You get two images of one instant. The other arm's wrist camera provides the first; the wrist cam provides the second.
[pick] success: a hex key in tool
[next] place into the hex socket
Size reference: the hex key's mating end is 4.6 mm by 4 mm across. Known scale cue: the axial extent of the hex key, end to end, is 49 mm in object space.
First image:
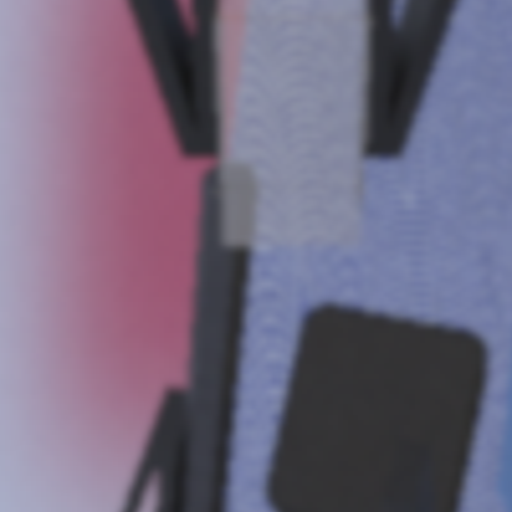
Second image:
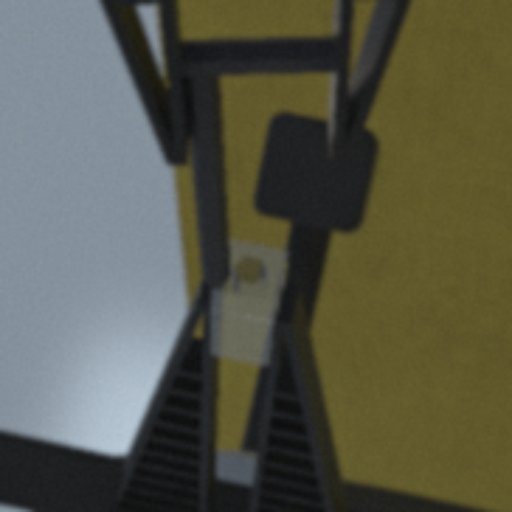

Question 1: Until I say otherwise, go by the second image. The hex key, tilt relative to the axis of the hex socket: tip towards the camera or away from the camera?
Towards
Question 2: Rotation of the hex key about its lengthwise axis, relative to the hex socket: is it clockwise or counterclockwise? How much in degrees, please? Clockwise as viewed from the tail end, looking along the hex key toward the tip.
Counterclockwise, 13°
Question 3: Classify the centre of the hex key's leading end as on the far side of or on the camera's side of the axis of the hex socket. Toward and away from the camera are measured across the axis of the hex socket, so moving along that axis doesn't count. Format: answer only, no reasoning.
Camera's side
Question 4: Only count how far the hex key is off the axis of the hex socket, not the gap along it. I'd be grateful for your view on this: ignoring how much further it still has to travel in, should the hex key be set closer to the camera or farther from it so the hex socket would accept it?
farther
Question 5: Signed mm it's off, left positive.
5.2 mm
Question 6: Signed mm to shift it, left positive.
-5.2 mm
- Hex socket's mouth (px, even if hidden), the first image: (292, 196)
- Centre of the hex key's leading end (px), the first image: (230, 176)
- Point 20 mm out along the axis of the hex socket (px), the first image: (291, 350)
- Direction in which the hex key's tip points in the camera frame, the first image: [0.03, -0.61, -0.79]
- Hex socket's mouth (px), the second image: (250, 270)
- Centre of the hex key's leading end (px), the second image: (216, 276)
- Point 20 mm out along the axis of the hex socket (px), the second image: (256, 201)
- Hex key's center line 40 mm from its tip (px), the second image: (203, 93)
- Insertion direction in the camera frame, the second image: [-0.03, 0.42, 0.91]
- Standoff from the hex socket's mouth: 1.2 mm
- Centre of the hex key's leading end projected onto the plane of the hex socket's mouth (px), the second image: (216, 280)
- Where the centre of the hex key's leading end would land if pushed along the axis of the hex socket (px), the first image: (230, 166)
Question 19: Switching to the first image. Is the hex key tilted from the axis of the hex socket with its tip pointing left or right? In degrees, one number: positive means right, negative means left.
5
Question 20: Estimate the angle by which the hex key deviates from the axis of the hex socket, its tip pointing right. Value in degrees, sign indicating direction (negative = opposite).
5
